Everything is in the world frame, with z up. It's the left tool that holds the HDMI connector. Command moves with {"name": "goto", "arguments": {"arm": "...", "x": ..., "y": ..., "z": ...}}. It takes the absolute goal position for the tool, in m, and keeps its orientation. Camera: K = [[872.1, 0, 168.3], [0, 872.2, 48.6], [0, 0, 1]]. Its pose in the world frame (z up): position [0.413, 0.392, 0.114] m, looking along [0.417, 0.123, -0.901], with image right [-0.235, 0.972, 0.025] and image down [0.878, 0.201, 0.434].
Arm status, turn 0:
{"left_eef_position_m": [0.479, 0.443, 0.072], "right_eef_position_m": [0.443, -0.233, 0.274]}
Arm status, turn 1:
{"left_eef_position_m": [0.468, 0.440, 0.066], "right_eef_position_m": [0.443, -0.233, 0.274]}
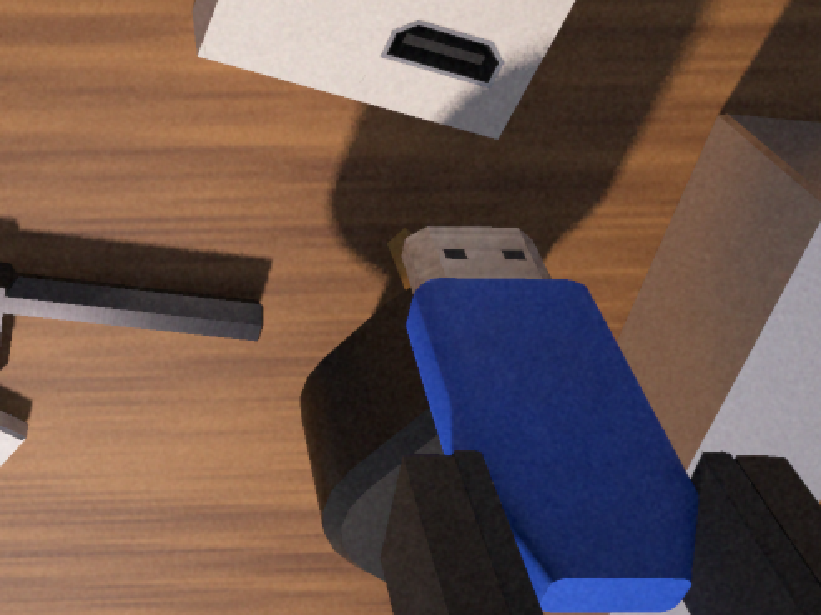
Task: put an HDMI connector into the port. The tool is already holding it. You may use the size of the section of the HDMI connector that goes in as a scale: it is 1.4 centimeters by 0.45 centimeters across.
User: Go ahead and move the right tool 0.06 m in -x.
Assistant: {"name": "goto", "arguments": {"arm": "right", "x": 0.383, "y": -0.233, "z": 0.274}}

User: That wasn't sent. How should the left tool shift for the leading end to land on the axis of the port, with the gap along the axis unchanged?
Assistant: {"name": "goto", "arguments": {"arm": "left", "x": 0.456, "y": 0.440, "z": 0.066}}
